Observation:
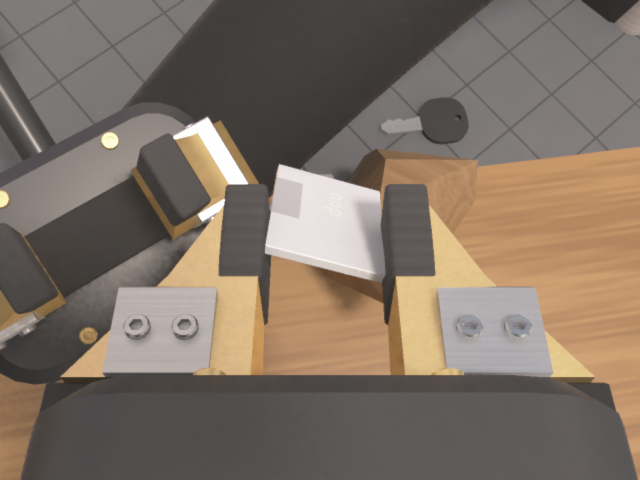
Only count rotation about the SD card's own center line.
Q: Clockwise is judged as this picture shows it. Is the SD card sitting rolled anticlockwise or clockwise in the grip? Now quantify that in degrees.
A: 16.3° clockwise
